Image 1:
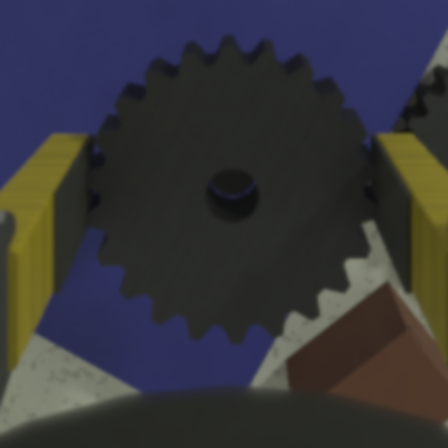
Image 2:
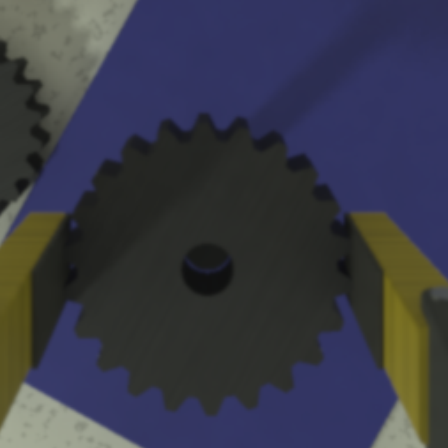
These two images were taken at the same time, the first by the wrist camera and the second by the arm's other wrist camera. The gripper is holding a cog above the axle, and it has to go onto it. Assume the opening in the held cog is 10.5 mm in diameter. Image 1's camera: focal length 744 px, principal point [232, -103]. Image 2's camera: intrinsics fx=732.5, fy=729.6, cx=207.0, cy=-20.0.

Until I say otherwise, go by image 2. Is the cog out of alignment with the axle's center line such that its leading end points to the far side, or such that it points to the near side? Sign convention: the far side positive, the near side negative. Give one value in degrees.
0
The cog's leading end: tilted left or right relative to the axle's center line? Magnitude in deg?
0°
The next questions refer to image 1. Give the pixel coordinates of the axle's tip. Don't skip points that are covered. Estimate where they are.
[232, 172]
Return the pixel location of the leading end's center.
[232, 172]
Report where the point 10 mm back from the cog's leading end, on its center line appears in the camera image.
[232, 191]
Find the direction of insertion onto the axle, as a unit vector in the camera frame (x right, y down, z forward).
[0.00, 0.00, 1.00]
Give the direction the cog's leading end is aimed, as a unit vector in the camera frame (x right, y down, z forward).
[0.00, 0.00, 1.00]
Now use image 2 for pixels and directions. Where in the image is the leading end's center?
[207, 247]
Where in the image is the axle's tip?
[207, 247]
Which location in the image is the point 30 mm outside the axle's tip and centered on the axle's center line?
[207, 309]
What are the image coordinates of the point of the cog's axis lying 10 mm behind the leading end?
[207, 265]
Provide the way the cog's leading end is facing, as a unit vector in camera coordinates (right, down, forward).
[0.00, 0.00, 1.00]
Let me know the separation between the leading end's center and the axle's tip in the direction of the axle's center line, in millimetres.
0.2 mm
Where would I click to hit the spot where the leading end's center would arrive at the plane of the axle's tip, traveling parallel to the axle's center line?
[207, 247]
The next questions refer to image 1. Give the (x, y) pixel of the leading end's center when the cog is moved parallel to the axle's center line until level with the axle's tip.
[232, 172]
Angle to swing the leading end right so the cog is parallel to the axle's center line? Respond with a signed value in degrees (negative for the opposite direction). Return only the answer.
0
